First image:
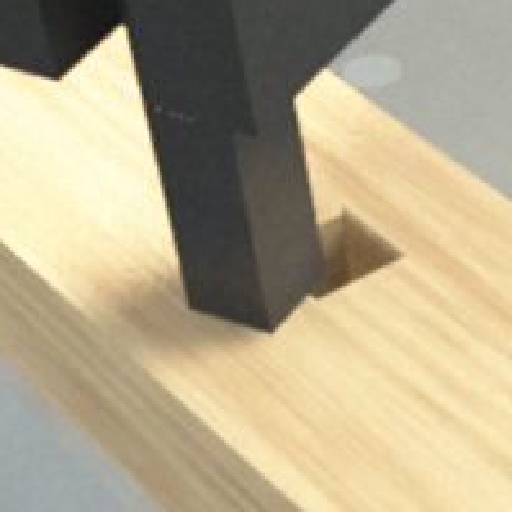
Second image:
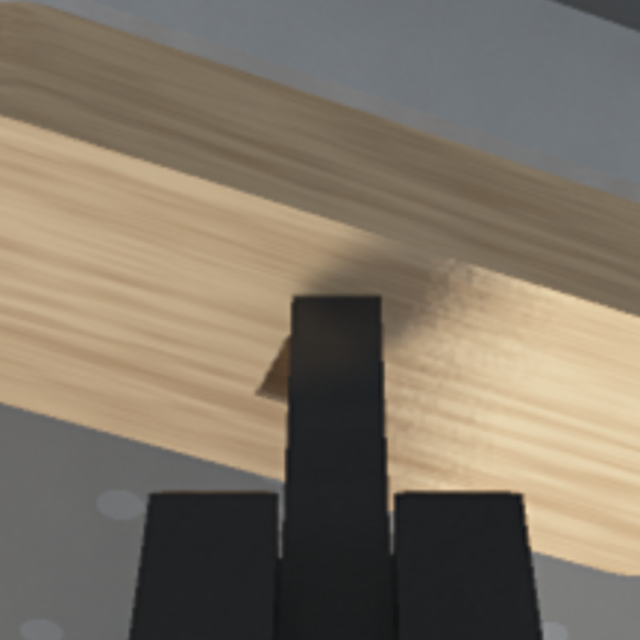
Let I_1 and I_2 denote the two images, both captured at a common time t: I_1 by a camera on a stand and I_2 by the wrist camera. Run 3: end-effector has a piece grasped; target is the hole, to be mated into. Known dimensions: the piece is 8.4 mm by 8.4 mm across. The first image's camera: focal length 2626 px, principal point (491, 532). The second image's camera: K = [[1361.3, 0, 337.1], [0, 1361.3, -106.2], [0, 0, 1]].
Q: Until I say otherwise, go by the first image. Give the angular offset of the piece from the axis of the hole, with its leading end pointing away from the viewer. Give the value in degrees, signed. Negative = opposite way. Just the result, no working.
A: 1
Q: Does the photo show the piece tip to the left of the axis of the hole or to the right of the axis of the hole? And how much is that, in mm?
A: 6.4 mm left
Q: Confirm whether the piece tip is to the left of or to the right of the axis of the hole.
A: Left
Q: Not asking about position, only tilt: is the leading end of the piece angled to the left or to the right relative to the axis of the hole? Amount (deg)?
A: 2 deg right
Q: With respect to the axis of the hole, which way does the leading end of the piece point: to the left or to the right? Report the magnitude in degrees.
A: 2 deg right
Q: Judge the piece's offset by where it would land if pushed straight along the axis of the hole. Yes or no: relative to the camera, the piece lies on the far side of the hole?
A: No
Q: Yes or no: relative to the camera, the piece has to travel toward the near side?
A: No
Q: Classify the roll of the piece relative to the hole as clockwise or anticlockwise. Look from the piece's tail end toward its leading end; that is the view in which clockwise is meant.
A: Anticlockwise
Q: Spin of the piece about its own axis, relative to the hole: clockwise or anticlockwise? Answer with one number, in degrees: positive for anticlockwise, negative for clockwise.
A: 22
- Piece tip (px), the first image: (258, 292)
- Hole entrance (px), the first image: (328, 253)
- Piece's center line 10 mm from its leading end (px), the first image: (238, 196)
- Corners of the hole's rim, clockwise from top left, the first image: (257, 251), (341, 210), (400, 255), (316, 298)
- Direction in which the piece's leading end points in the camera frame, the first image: [0.10, 0.71, 0.69]
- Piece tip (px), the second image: (336, 327)
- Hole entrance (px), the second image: (314, 377)
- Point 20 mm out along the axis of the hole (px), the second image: (306, 566)
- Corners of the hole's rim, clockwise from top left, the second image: (289, 337), (373, 362), (339, 416), (258, 393)
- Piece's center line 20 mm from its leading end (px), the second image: (336, 510)
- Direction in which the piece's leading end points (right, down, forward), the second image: [0.00, -0.48, 0.88]
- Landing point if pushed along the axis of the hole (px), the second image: (336, 324)
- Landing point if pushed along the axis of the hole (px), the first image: (258, 295)
